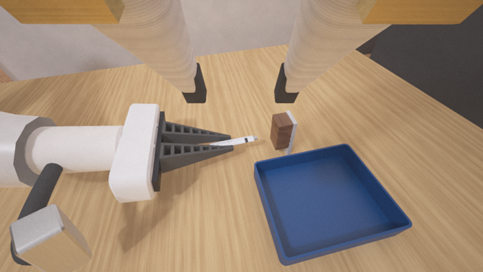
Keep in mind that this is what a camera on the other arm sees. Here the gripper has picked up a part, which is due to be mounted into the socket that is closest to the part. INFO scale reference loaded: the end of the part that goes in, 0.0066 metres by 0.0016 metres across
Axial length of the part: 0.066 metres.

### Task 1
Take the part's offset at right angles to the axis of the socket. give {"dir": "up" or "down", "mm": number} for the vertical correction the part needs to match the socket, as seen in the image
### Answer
{"dir": "down", "mm": 3}
